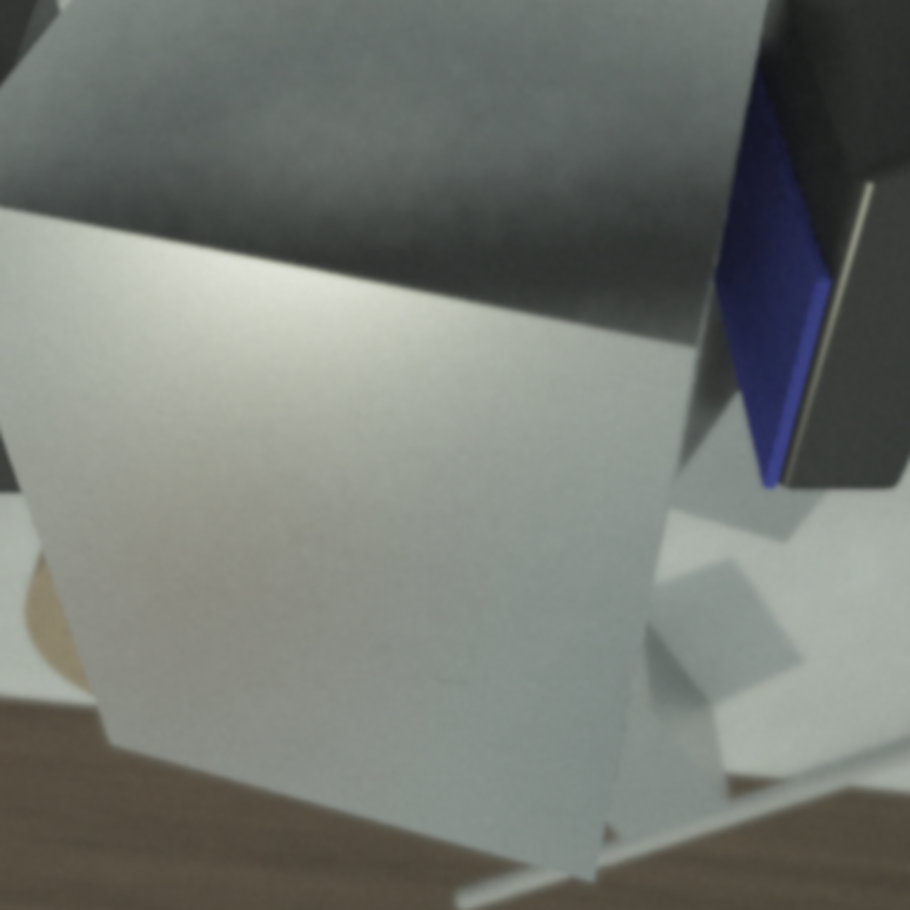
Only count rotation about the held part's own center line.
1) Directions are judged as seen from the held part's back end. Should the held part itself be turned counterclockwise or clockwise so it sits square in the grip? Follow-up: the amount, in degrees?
17 deg counterclockwise
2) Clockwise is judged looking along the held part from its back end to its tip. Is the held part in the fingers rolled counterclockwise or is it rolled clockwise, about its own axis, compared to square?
Clockwise
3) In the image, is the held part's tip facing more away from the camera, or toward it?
Away
